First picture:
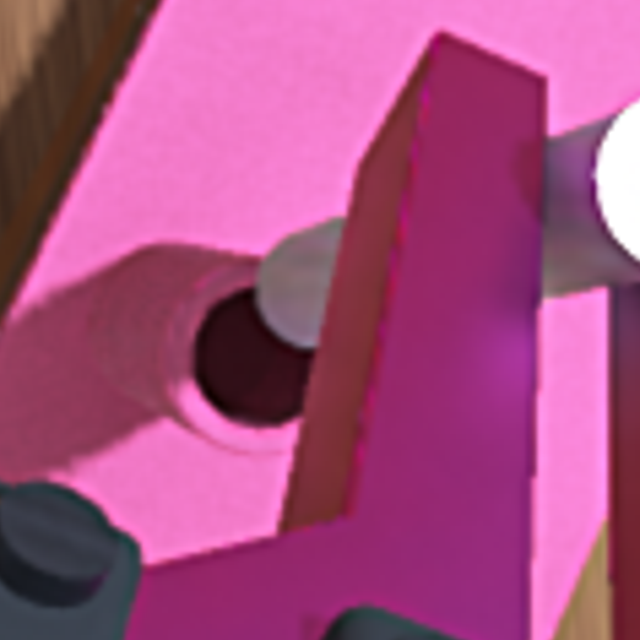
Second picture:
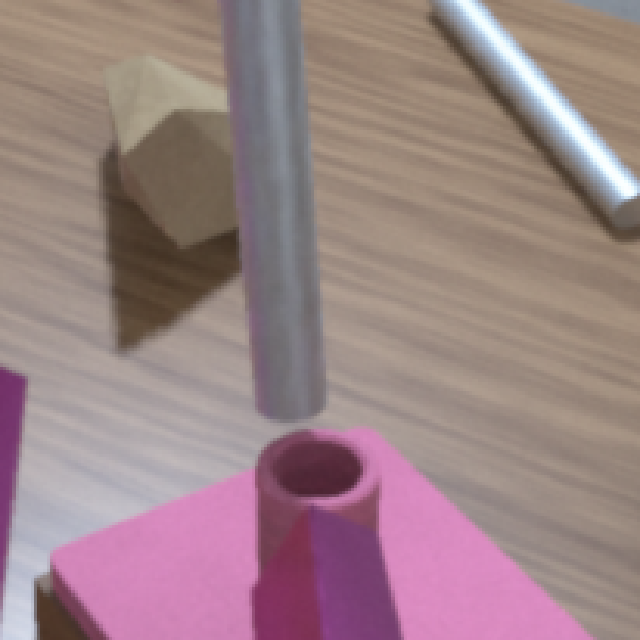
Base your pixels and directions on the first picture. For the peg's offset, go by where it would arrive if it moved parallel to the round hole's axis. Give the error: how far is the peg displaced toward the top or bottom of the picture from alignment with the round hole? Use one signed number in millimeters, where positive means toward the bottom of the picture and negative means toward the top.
-5 mm

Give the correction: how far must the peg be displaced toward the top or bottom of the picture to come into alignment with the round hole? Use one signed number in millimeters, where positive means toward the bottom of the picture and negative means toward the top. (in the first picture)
+5 mm

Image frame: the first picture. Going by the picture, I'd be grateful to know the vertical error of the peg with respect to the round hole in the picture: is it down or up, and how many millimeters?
Up, 5 mm

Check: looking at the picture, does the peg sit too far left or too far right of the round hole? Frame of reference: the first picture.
Too far right

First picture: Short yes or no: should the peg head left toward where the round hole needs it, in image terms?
Yes

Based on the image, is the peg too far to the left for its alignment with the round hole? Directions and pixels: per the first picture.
No

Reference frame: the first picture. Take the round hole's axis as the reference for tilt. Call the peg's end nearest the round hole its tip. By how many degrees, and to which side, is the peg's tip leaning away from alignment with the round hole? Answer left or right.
3 degrees, left

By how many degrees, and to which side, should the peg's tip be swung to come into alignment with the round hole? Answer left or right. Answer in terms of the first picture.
3 degrees, right

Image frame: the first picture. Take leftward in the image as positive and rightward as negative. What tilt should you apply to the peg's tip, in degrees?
-3°

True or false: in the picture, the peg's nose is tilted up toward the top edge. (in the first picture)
False

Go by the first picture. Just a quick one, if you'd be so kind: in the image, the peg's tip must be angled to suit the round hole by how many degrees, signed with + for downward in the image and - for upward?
-6°

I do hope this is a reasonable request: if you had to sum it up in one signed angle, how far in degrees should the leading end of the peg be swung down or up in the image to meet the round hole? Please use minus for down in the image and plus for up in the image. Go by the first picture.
+6°
